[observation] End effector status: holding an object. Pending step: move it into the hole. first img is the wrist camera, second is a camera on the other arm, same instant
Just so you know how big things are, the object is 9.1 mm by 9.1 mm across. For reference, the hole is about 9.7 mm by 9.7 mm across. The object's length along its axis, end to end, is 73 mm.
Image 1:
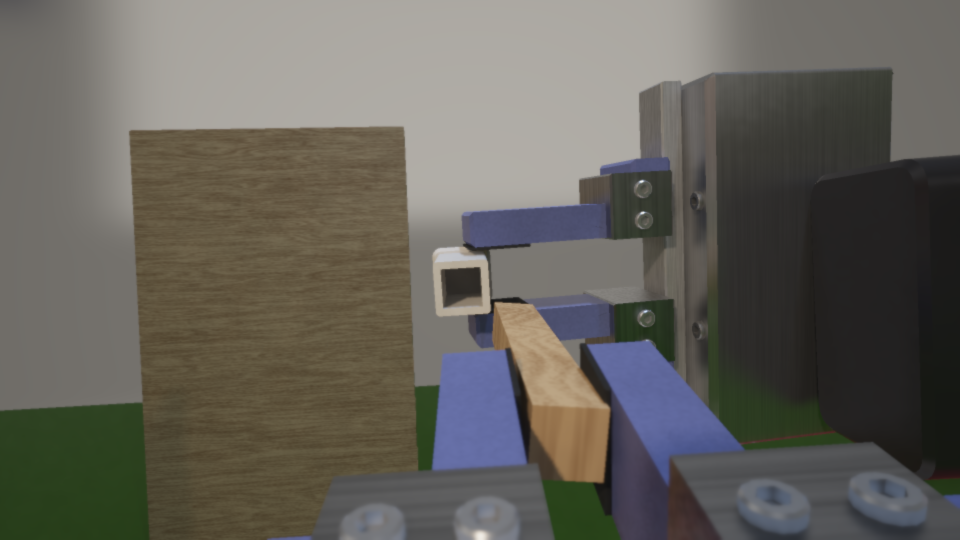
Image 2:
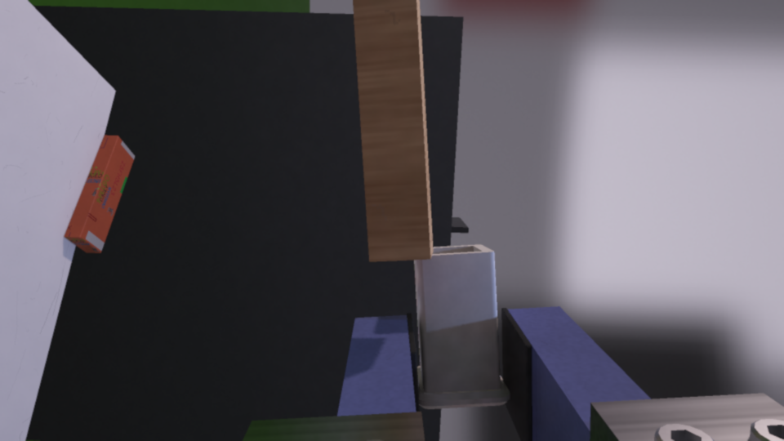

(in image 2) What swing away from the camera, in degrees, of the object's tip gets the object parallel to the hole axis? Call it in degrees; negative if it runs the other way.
-0.9
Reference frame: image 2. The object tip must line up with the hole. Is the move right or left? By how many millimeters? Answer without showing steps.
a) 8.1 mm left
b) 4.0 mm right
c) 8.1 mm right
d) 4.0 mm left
c
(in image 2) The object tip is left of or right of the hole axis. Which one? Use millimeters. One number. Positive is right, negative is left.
-8.1
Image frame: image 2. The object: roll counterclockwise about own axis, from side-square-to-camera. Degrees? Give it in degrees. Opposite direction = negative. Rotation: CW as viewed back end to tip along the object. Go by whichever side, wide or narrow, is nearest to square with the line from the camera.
-6.2
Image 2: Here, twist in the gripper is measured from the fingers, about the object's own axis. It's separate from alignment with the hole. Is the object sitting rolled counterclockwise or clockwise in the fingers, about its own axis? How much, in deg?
7.0° clockwise
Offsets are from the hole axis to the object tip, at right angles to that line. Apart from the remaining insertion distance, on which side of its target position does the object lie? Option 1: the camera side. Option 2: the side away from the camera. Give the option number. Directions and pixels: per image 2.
1
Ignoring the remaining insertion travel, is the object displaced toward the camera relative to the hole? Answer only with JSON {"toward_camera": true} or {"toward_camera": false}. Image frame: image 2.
{"toward_camera": true}
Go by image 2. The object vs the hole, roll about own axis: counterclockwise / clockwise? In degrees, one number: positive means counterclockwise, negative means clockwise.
-7.0
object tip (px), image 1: (512, 322)
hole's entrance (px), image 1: (461, 288)
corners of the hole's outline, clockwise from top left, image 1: (440, 269), (480, 266), (483, 306), (443, 309)
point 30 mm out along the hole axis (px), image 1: (460, 310)
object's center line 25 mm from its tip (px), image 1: (523, 346)
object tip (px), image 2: (402, 256)
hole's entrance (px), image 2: (451, 249)
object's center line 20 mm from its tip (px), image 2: (395, 127)
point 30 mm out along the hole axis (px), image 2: (442, 82)
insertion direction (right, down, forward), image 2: [0.06, 1.00, 0.05]
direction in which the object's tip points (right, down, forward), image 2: [0.06, 1.00, 0.07]
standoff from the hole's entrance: 0.8 mm
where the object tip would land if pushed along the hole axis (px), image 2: (403, 261)
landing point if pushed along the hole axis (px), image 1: (512, 321)
